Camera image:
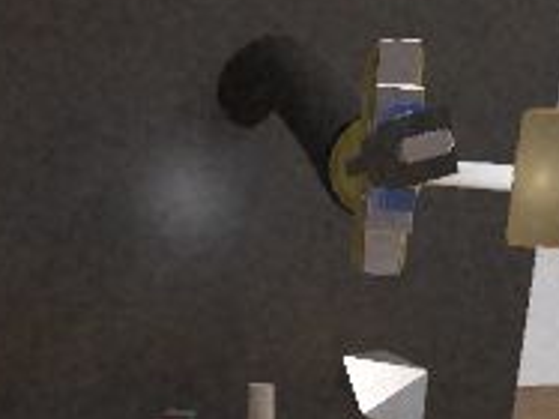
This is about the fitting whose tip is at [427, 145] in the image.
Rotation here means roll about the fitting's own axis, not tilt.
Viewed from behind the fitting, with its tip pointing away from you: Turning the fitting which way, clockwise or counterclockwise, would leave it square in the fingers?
counterclockwise

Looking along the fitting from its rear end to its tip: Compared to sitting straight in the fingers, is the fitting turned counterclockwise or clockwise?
clockwise

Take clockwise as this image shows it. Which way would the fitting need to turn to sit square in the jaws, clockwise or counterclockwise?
clockwise

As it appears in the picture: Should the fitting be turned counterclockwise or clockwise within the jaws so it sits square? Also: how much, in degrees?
16° clockwise
